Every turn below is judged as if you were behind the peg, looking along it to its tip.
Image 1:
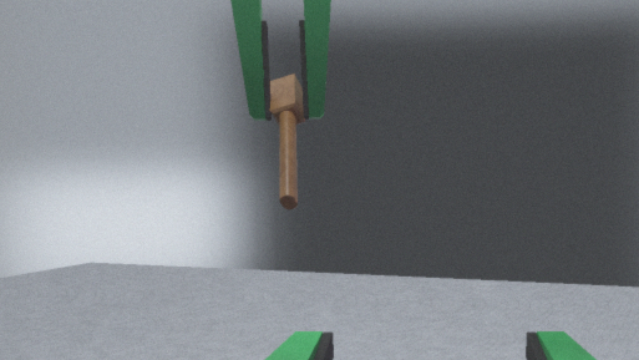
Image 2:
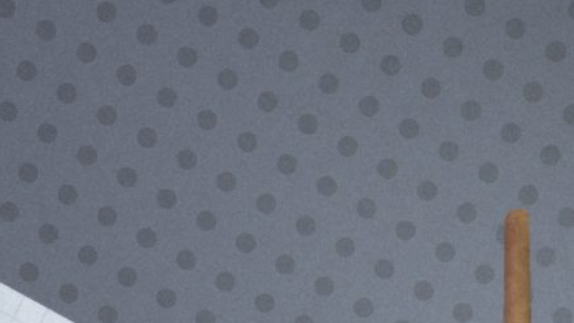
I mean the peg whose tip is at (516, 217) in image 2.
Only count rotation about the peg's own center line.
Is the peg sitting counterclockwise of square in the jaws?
No
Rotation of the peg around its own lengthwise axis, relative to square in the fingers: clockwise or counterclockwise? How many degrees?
20 deg clockwise
